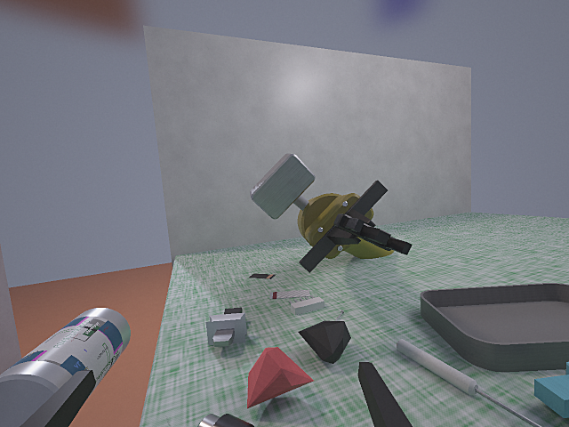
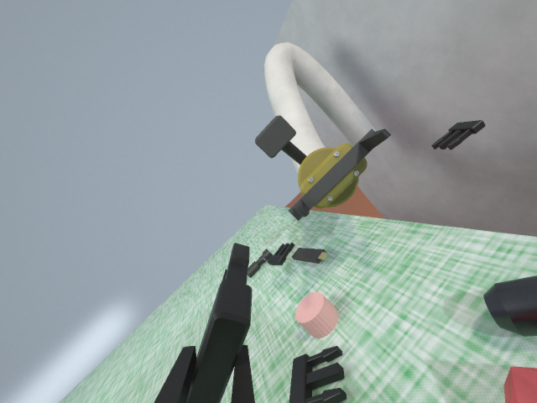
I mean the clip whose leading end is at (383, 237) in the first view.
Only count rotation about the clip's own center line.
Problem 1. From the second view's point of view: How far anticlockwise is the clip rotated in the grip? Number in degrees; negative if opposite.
-17.8
